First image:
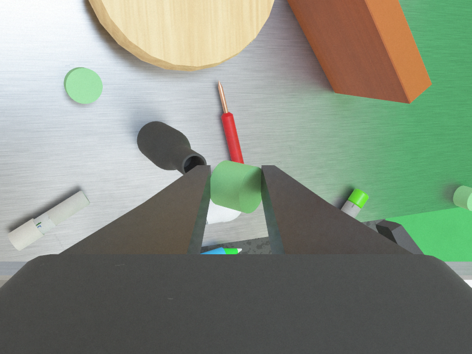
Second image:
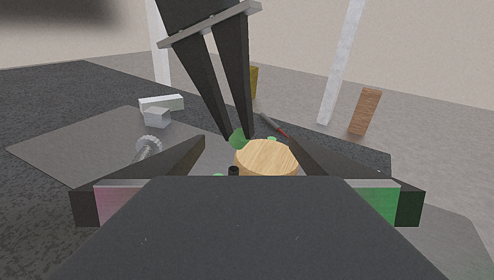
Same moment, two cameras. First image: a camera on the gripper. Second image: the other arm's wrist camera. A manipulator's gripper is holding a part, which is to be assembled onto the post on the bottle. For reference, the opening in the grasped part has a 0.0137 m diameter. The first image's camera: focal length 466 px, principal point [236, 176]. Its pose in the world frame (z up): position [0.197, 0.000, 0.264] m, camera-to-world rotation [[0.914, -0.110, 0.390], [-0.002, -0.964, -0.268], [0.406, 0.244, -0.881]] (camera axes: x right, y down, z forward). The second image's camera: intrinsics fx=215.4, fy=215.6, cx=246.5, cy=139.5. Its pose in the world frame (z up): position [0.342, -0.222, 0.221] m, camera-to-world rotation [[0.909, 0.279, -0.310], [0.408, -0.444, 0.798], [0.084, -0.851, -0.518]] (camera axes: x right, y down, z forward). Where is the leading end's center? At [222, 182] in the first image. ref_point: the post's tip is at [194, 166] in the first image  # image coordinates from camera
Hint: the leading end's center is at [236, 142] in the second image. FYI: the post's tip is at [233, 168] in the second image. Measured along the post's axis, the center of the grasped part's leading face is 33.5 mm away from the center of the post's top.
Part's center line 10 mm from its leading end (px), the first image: [243, 188]
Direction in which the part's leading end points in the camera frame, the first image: [-0.82, -0.19, 0.54]
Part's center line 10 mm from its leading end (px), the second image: [240, 137]
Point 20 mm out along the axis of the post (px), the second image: [234, 154]
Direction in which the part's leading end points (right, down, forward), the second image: [-0.52, 0.57, 0.64]
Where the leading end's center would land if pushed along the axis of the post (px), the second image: [234, 168]
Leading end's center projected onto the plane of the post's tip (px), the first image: [194, 163]
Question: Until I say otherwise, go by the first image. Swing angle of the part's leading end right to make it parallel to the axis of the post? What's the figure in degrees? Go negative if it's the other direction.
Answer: 31
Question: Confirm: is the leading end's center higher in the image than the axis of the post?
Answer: Yes
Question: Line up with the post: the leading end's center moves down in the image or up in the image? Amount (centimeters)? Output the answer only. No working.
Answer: Down, 0.1 cm
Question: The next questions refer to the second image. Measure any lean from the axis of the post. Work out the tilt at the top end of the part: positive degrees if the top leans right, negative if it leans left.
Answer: +27°
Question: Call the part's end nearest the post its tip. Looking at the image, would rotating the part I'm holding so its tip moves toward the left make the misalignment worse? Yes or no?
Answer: Yes
